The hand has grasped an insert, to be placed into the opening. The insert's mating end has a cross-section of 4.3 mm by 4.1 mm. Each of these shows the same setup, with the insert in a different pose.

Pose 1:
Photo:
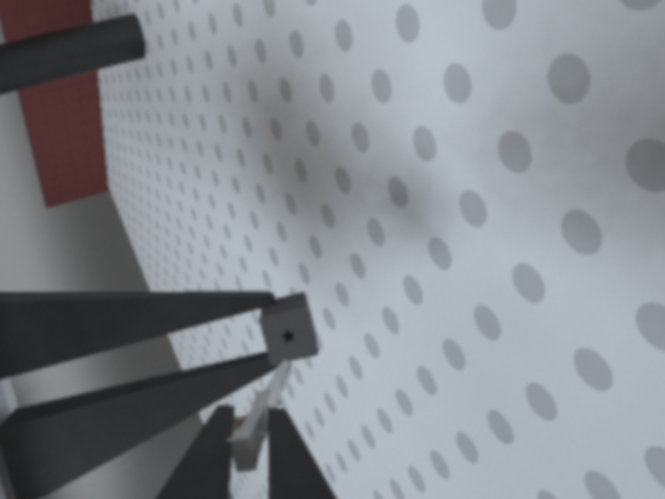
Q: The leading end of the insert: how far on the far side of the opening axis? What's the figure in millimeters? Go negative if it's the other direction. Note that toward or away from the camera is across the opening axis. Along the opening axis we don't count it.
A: +1.3
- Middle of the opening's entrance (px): (288, 336)
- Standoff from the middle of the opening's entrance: 26.1 mm

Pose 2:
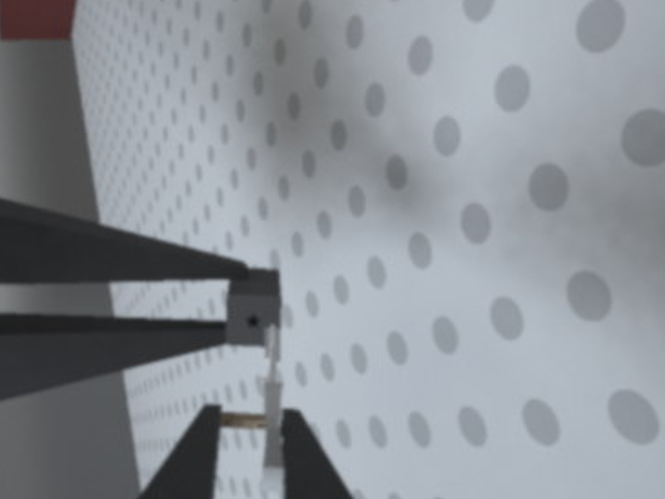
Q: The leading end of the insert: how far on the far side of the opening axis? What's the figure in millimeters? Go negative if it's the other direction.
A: -0.7
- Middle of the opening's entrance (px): (253, 321)
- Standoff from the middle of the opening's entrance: 7.3 mm

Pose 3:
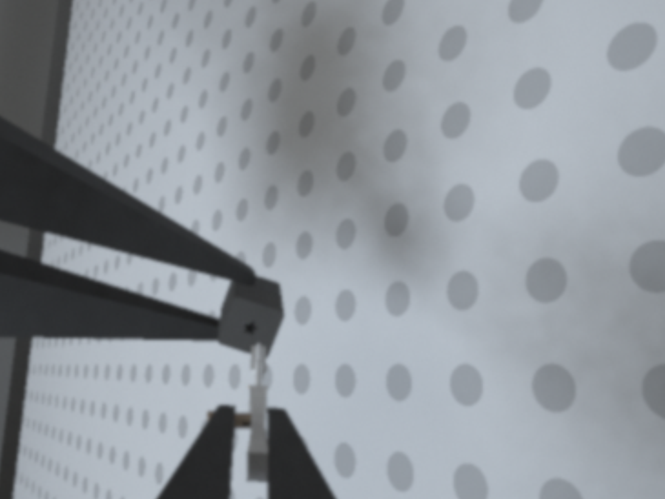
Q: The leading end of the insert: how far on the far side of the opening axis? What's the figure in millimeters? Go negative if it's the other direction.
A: +1.5
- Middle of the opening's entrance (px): (250, 328)
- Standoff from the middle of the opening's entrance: 10.1 mm

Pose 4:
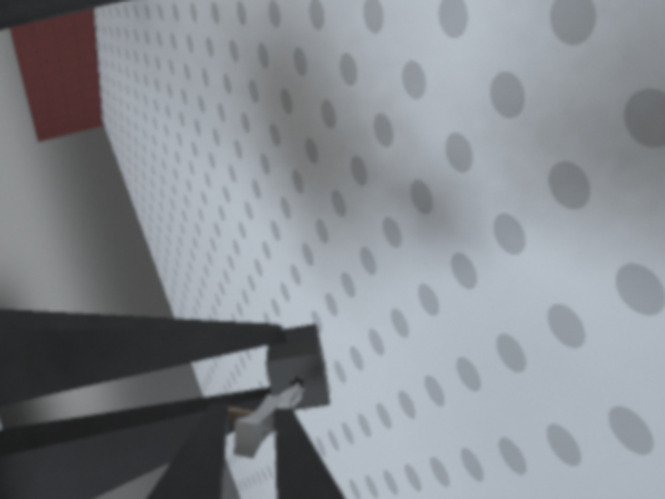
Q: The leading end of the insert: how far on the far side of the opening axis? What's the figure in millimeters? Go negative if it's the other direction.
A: 0.0
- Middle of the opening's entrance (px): (297, 383)
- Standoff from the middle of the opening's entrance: 4.1 mm

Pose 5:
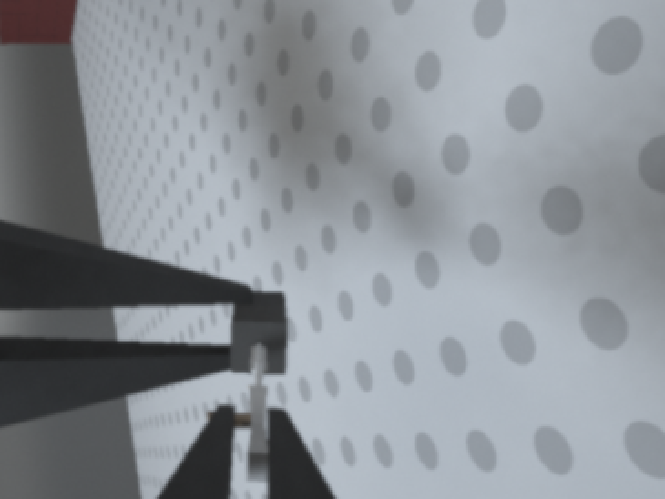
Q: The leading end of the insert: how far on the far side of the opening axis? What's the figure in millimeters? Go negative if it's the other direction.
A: 0.0
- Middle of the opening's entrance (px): (258, 348)
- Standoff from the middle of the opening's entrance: 0.1 mm

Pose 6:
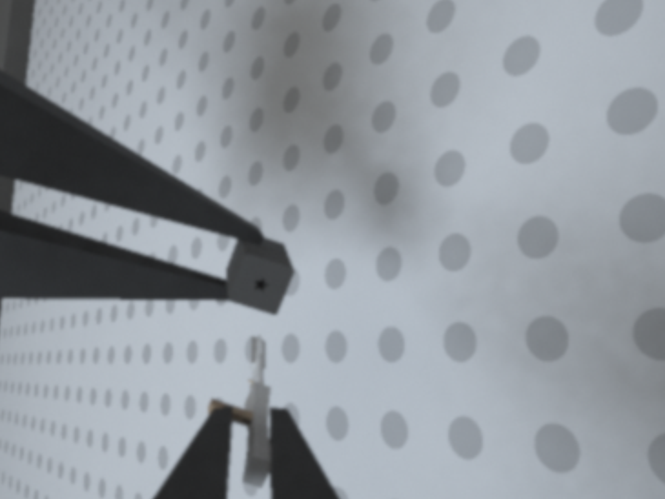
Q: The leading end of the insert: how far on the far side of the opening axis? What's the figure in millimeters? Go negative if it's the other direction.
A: +9.2
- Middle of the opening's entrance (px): (261, 285)
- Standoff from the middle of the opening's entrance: 17.2 mm

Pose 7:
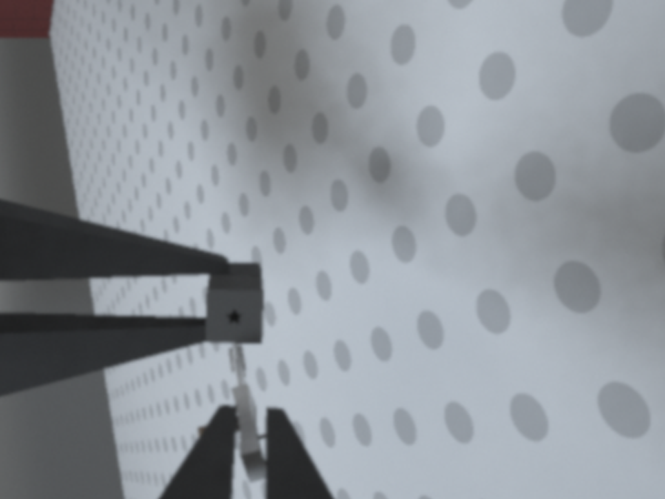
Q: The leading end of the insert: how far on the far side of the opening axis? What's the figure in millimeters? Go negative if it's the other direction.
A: +9.7
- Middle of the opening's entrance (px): (234, 317)
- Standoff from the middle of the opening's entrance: 0.3 mm

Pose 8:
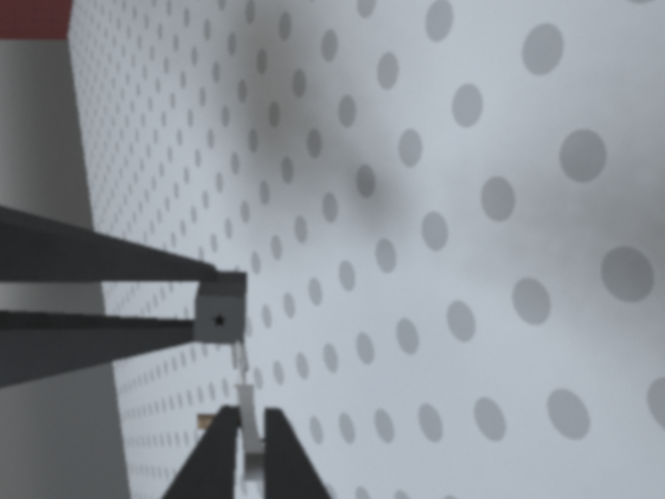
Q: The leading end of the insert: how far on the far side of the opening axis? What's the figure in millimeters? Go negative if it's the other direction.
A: -0.8
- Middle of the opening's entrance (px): (219, 320)
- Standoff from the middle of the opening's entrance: 17.9 mm
